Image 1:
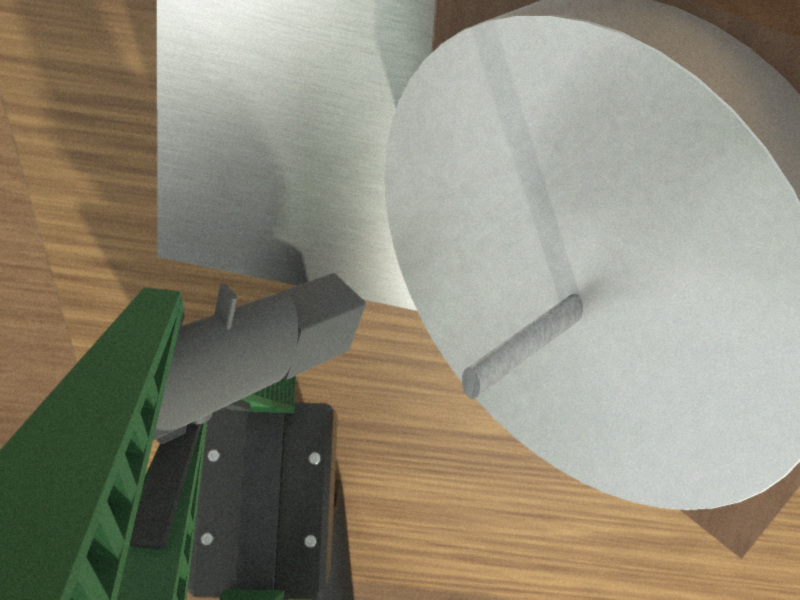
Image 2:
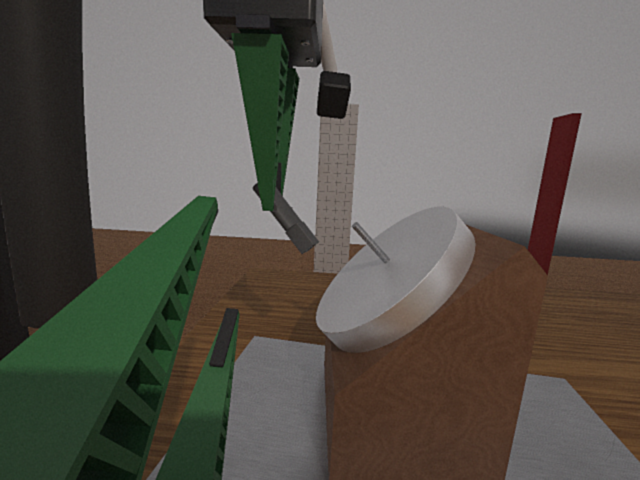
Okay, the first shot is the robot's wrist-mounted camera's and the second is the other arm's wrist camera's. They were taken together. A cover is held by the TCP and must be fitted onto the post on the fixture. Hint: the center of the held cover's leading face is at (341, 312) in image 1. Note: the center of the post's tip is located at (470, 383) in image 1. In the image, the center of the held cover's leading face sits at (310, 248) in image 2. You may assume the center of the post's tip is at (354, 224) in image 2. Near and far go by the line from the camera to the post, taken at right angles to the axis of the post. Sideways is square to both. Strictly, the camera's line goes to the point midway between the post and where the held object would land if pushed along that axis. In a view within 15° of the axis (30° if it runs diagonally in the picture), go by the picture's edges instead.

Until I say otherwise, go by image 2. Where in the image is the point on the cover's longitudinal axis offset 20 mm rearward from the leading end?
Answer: (293, 225)
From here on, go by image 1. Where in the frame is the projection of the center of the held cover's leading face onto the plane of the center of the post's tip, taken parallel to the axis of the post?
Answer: (367, 296)
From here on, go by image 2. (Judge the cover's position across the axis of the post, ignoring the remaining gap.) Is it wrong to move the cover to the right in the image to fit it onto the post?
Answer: No
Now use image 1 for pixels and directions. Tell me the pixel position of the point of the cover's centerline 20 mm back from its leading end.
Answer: (271, 341)
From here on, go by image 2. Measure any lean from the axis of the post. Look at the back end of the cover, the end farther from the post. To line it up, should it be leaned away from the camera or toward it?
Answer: Toward it
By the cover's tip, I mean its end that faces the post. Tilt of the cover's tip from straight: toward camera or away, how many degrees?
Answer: Toward, 13°
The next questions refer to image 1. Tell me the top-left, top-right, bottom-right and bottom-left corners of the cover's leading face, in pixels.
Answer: (333, 270), (367, 302), (349, 352), (317, 320)
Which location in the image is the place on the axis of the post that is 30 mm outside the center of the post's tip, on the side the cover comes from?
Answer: (359, 464)
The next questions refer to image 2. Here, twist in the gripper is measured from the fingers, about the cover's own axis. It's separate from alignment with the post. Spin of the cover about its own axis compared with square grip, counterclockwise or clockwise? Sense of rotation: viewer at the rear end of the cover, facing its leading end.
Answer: Clockwise
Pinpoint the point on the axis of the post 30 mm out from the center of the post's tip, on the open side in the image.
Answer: (324, 191)
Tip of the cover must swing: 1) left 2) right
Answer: 2
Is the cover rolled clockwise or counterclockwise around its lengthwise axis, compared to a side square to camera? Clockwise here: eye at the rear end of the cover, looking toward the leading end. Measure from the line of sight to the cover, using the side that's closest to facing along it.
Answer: Clockwise
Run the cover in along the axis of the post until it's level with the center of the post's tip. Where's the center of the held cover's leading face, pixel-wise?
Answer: (318, 256)
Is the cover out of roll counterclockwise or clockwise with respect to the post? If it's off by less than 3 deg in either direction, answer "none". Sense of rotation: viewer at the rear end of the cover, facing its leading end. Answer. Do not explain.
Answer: Clockwise
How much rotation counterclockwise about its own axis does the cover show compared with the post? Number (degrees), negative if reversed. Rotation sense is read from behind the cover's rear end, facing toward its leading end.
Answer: -7
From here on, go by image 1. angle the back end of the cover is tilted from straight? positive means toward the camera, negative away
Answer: +13°
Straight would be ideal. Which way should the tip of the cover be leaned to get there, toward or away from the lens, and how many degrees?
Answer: Toward the lens, 13°
